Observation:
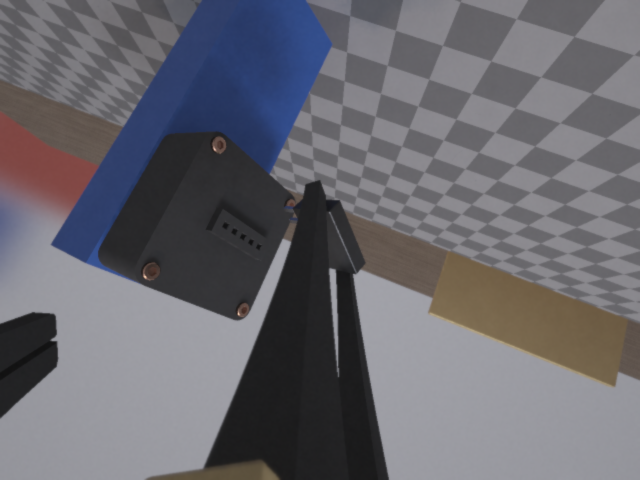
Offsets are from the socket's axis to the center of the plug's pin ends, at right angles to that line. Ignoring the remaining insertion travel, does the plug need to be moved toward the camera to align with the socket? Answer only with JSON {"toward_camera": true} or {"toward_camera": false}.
{"toward_camera": true}
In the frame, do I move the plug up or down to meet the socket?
down
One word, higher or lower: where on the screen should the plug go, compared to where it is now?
lower
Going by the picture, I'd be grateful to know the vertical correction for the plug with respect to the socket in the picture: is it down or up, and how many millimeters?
Down, 6 mm
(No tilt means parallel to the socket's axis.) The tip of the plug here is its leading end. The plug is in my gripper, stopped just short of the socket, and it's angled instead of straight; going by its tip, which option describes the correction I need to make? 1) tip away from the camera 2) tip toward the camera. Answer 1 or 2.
2
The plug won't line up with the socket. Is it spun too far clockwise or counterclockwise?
It's spun 25° too far clockwise.
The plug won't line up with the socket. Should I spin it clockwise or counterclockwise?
Spin it 25° counterclockwise.
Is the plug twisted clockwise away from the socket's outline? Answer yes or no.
Yes
